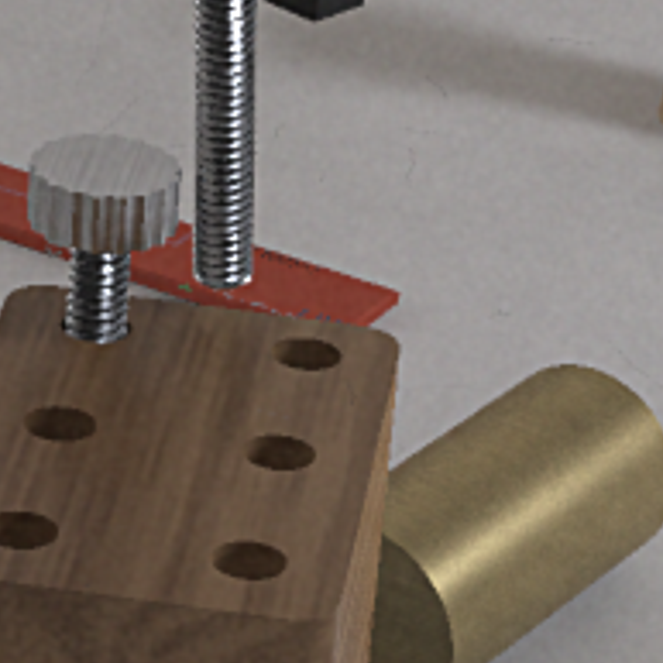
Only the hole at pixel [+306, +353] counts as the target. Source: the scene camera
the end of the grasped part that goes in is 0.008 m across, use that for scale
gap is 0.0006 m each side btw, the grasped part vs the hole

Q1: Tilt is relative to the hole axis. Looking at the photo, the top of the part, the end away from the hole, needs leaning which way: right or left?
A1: right
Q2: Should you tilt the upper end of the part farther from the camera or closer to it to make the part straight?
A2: farther
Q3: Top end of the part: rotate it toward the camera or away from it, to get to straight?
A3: Away
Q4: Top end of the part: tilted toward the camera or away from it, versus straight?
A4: Toward
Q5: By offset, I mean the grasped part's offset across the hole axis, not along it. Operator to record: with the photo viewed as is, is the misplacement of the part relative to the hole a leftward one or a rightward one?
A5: Leftward
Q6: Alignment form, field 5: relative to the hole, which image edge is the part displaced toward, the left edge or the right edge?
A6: Left edge
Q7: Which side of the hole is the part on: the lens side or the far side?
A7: the far side
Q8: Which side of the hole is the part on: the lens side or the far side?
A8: the far side
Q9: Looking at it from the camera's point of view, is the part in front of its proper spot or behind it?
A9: behind
